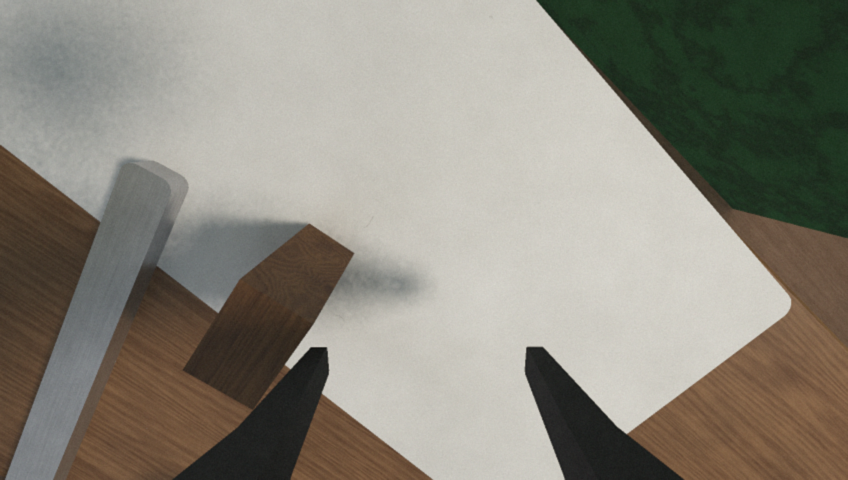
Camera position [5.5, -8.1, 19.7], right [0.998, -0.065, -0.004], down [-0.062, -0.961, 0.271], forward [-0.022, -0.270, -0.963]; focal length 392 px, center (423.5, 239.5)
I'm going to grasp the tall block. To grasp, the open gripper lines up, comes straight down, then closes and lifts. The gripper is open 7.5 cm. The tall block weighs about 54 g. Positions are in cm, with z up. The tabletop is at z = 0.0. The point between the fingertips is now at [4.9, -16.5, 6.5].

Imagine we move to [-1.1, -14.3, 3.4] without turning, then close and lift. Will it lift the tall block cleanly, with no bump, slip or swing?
Yes
